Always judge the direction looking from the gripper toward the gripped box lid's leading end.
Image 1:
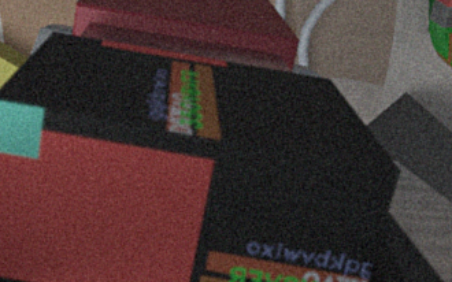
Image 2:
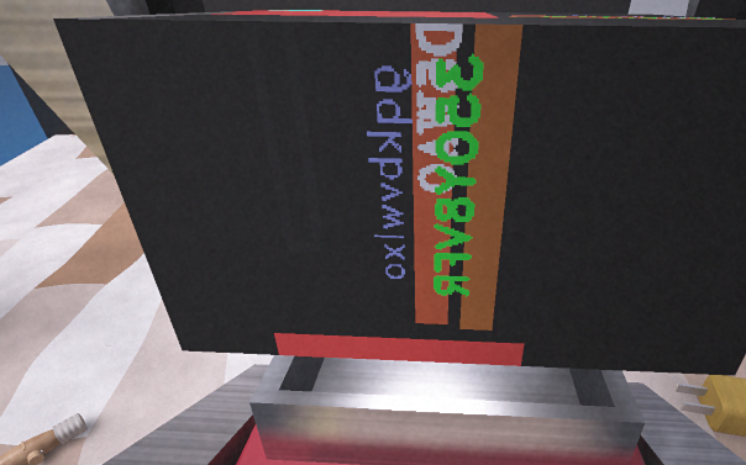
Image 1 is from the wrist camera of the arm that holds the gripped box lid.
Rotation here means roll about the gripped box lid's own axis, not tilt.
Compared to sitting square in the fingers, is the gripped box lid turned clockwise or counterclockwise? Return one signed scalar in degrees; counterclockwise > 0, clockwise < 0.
-7
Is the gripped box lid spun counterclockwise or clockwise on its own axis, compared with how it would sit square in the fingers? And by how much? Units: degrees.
Clockwise, 7 degrees
